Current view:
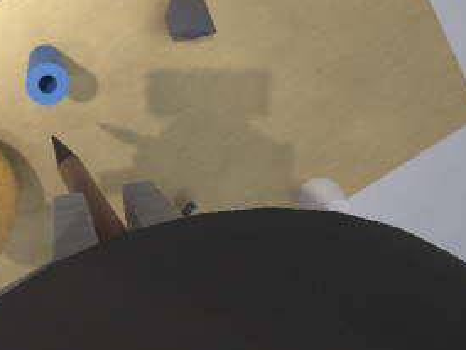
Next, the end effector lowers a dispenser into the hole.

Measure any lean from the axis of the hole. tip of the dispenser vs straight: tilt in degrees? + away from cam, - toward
+1.7°

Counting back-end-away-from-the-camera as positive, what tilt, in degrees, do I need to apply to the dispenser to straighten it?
1.7 degrees

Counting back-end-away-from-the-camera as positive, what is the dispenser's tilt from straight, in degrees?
-1.7 degrees

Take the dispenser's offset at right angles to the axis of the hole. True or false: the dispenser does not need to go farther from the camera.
True

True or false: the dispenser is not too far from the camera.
False

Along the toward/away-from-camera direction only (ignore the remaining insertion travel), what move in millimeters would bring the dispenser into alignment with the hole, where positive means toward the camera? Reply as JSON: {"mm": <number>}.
{"mm": 17.7}

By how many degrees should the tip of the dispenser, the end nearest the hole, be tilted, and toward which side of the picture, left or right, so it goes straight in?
8.6° to the right

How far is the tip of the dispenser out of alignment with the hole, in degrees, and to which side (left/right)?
8.6 degrees, left
